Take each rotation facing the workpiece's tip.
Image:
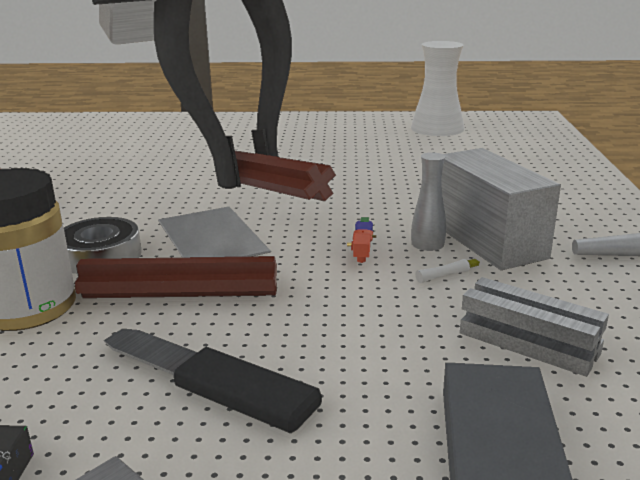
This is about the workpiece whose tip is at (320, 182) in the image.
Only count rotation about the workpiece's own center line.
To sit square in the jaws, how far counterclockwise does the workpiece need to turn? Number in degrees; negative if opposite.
-27
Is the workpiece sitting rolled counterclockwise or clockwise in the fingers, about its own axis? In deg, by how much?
27 deg counterclockwise
